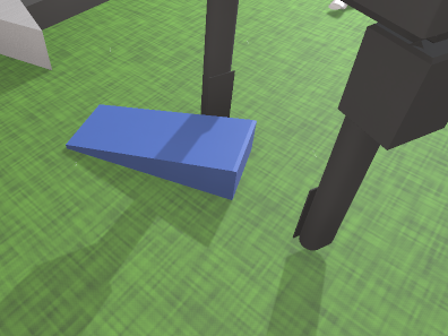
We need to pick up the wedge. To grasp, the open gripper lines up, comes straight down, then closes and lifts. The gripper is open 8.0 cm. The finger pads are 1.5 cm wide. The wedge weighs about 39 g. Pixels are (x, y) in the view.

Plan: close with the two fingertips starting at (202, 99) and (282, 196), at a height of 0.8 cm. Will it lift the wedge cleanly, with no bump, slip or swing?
No.
